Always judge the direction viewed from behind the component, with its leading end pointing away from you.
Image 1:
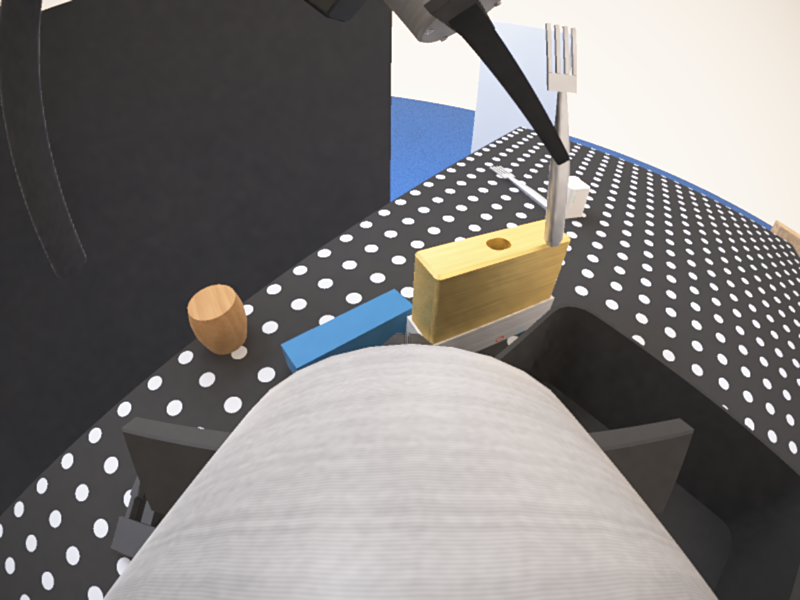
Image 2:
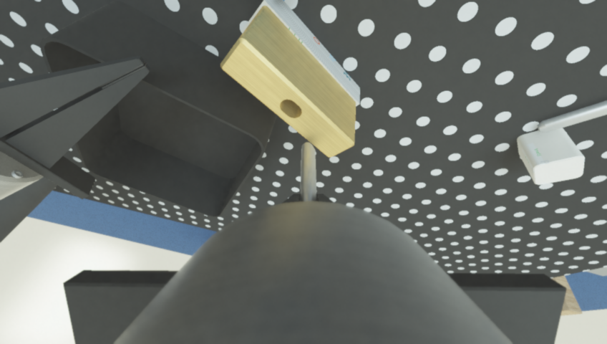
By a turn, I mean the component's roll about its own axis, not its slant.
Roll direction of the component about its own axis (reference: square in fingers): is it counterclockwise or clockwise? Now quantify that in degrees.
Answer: 28° counterclockwise
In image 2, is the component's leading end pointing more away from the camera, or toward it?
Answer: away
